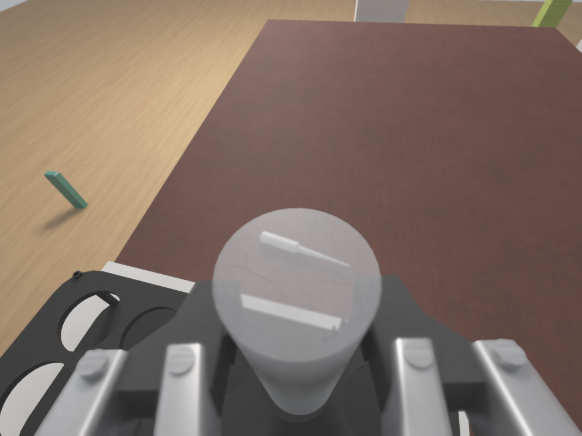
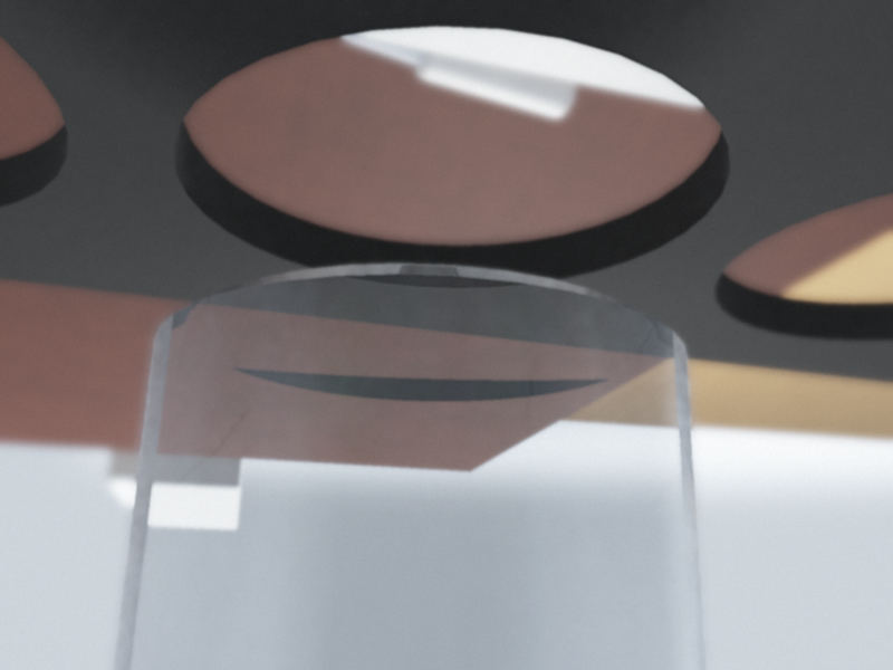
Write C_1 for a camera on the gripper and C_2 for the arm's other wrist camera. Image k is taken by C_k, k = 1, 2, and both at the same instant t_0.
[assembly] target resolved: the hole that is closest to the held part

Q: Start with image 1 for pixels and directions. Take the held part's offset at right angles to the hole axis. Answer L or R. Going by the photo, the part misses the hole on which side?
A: R

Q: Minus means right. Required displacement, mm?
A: 1 mm

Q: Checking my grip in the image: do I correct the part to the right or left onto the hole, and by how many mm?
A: Left, 1 mm
